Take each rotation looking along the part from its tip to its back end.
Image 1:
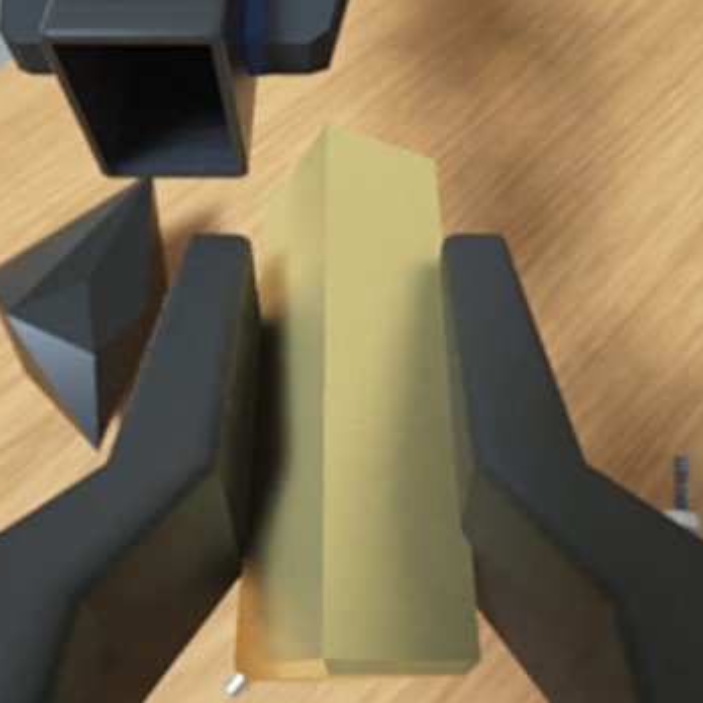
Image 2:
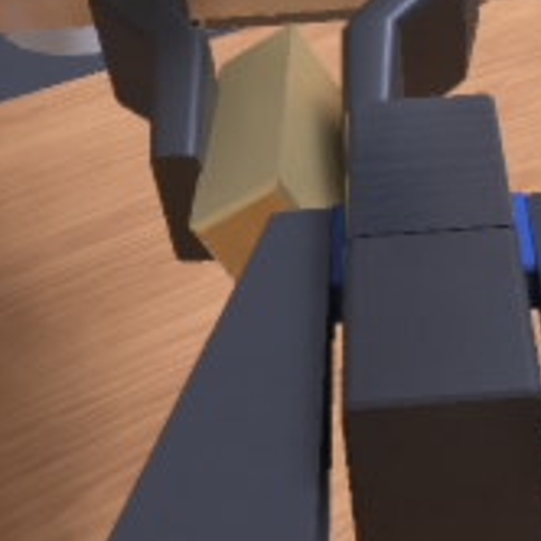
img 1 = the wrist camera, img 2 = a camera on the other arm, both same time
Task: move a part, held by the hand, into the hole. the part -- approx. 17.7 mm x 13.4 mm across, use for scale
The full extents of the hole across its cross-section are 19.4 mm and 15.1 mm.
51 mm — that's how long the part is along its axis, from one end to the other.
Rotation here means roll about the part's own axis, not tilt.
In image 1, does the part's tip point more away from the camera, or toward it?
Away

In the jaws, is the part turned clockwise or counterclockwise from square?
Counterclockwise

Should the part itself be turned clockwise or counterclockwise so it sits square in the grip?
Clockwise
